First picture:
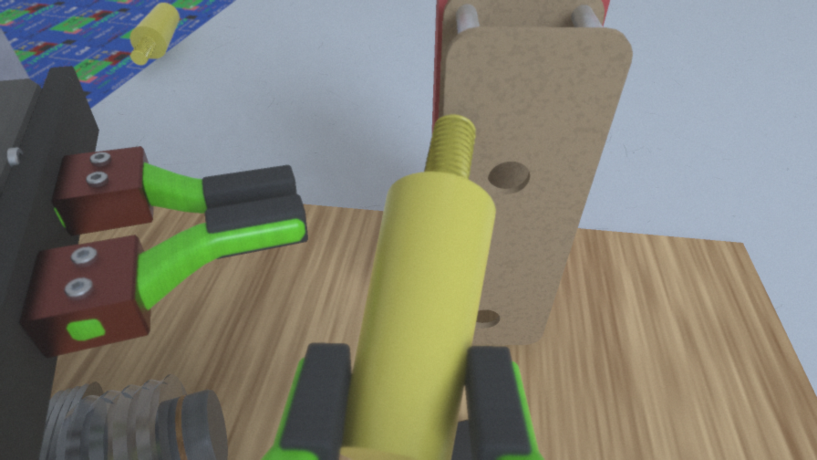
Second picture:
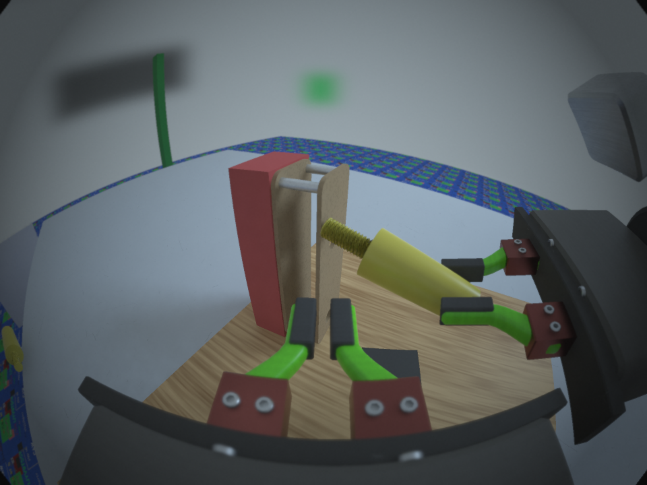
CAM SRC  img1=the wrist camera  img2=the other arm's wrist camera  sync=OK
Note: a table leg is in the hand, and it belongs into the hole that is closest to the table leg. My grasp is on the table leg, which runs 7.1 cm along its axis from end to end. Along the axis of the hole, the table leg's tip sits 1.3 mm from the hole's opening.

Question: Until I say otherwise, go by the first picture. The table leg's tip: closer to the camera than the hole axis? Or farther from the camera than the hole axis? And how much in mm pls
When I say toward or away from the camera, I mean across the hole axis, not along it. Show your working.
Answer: The first picture: leading end at (454, 129), hole at (508, 178)
The second picture: leading end at (326, 227), hole at (333, 239)
Let g be the gap along the axis, d the offset away from the first picture's camera, and s the offset to the right in the first picture
s ≈ -11.1 mm
In the first picture it looks -13.5 mm out along the axis: 0.64 g + 0.77 d + 0.05 s = -13.5
In the second picture it looks -4.4 mm out along the axis: 0.96 g + 0.19 d + 0.2 s = -4.4
Solving: g = 1.3 mm, d = -17.9 mm
So: closer, 17.9 mm

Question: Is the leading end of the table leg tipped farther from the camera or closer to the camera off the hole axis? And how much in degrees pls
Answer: closer, 10°

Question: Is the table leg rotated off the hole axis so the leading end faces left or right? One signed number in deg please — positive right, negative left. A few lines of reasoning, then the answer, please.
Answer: Leading end at (454, 129)
50 mm back along its center line: (416, 331)
If it were straight, that would be at (468, 304)
The difference has a component of 59.7 px left
At about 5.93 px/mm, that's 59.7 / 5.93 = 10.1 mm
Its tail end leans asin(10.1 / 50) = 12° that way, so its leading end points right
So: 12

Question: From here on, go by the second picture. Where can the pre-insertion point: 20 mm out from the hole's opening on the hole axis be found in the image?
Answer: (369, 248)

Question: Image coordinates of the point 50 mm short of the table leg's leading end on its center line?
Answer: (426, 283)

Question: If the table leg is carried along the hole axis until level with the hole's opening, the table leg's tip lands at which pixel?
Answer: (323, 226)

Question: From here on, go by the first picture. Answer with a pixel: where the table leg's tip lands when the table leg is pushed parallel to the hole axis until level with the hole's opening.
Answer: (454, 126)

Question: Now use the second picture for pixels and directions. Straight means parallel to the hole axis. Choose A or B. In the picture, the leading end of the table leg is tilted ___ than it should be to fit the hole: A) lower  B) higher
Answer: B
